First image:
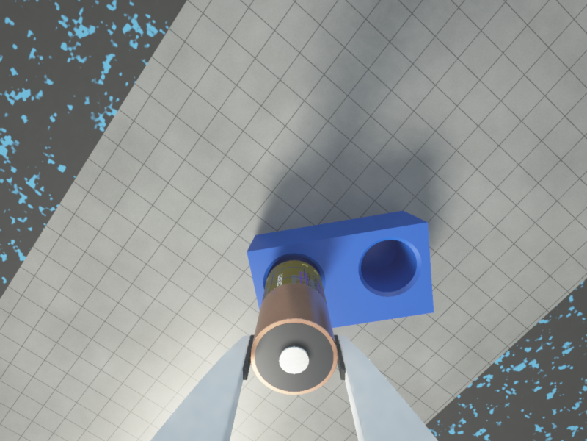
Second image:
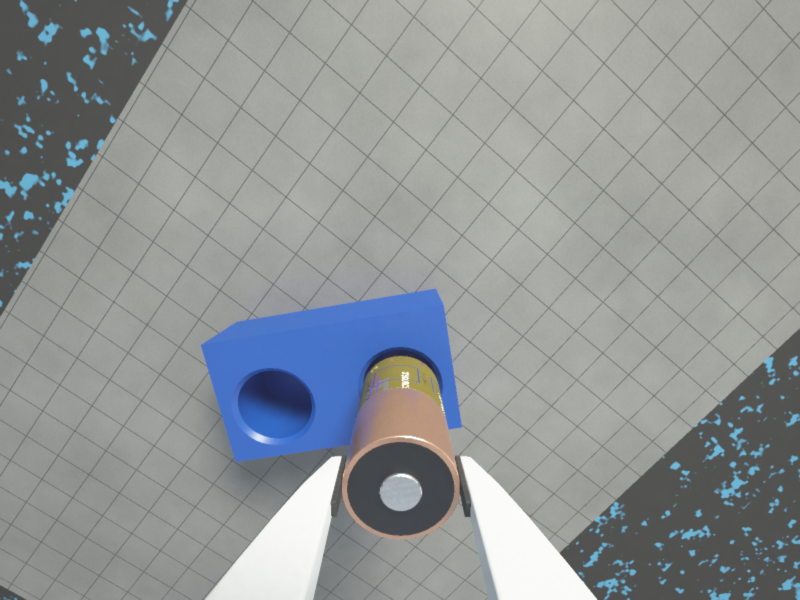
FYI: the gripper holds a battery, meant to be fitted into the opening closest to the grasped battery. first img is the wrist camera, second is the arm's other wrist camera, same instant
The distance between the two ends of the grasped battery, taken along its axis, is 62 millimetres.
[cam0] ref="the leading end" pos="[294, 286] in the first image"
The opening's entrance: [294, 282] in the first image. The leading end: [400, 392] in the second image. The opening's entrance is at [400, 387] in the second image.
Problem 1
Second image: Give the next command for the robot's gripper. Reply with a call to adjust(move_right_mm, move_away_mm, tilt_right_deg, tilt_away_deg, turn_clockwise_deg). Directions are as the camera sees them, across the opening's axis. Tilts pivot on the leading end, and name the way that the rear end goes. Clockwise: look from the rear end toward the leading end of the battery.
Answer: adjust(-0.2, 0.1, 0, 0, 0)
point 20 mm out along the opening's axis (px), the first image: [294, 299]
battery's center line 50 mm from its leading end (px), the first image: [294, 340]
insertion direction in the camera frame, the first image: [0.00, -0.22, 0.98]
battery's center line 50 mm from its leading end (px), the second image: [400, 465]
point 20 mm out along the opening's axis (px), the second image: [400, 409]
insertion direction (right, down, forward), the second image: [0.00, -0.22, 0.98]
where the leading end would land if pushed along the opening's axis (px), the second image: [400, 387]
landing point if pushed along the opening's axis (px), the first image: [294, 283]
